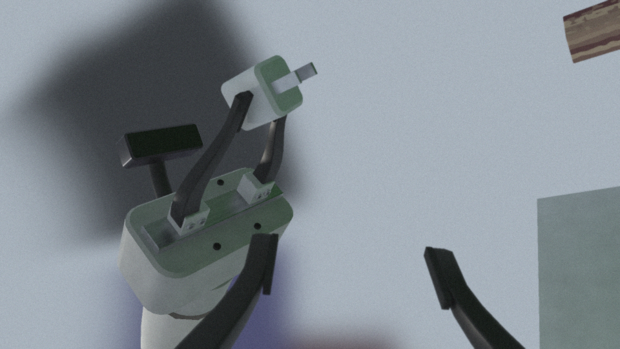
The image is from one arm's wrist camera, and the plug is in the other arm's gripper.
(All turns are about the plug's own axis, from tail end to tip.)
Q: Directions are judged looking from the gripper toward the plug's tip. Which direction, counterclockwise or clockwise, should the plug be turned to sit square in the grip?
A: counterclockwise
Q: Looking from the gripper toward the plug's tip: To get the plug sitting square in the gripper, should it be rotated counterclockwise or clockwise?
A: counterclockwise
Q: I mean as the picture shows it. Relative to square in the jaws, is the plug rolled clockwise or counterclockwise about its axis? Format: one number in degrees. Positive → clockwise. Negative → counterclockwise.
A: -12
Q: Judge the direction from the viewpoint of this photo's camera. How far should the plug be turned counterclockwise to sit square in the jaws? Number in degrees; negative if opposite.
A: -12
